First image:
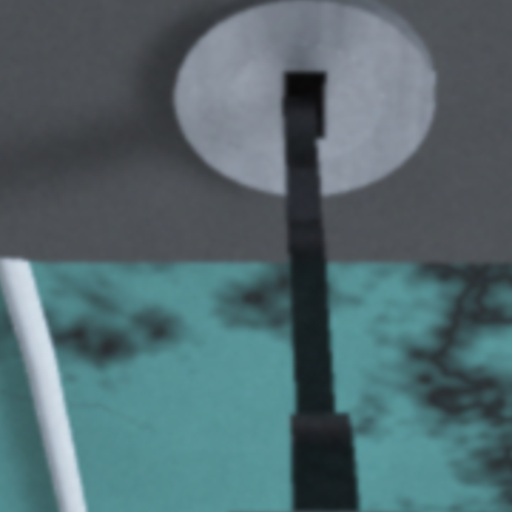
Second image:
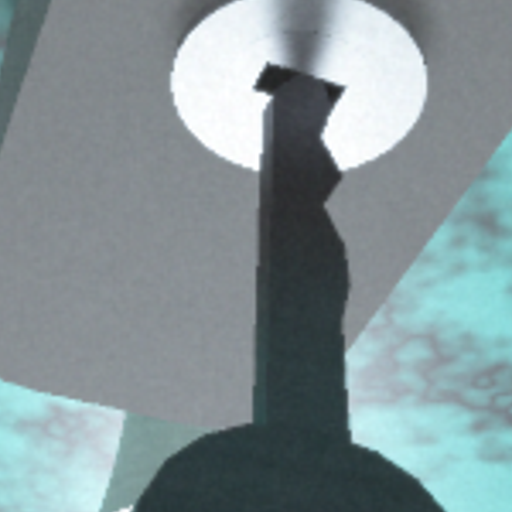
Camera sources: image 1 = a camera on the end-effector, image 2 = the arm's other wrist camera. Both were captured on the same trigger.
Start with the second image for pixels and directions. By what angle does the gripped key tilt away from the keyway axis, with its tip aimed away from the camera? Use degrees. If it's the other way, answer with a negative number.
-3
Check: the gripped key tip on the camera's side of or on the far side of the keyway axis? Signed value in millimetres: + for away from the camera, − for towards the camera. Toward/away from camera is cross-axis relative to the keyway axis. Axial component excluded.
-0.4
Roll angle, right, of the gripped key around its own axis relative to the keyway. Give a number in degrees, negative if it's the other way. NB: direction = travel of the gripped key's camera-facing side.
0
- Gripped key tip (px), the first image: (298, 105)
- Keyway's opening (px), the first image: (304, 105)
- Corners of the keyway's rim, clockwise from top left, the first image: (282, 71), (326, 71), (325, 138), (284, 138)
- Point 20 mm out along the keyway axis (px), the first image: (304, 303)
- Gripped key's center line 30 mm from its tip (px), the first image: (315, 416)
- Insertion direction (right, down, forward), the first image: [0.00, -0.84, 0.54]
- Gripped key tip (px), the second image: (304, 85)
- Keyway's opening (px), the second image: (299, 87)
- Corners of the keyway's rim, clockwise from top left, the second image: (266, 61), (348, 85), (331, 113), (250, 89)
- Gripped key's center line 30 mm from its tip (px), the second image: (303, 403)
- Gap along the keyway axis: 0.2 mm
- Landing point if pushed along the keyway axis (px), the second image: (304, 84)
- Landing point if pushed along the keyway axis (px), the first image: (298, 103)
